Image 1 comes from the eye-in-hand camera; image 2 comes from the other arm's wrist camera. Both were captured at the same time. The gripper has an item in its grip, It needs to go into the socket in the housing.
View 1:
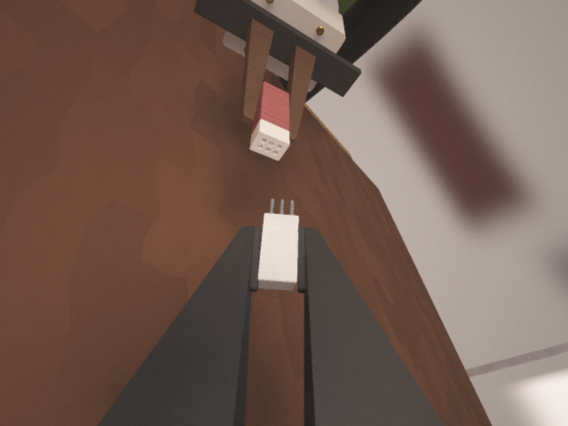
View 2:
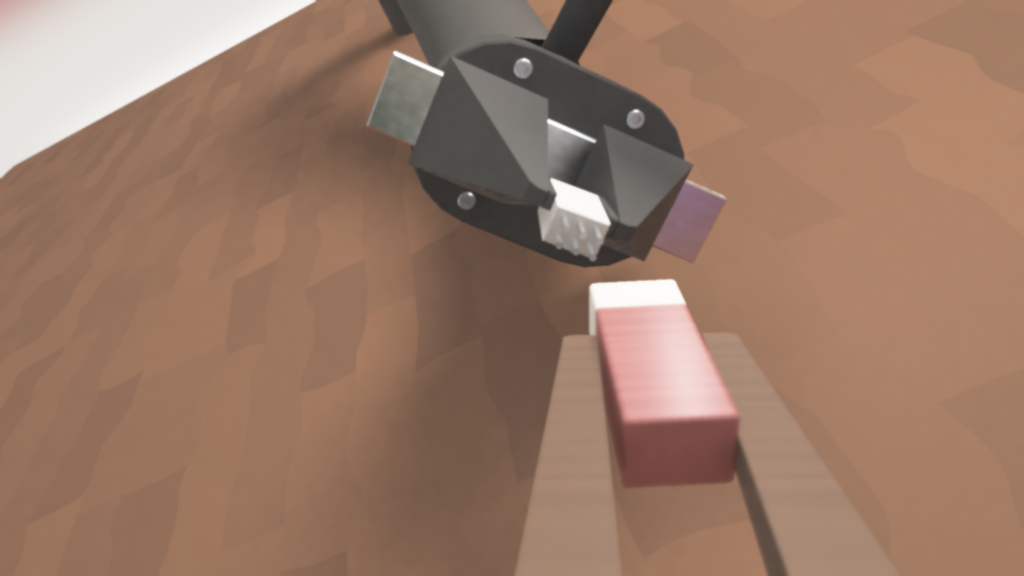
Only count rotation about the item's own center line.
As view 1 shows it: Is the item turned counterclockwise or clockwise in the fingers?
clockwise
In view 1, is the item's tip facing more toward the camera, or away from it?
away
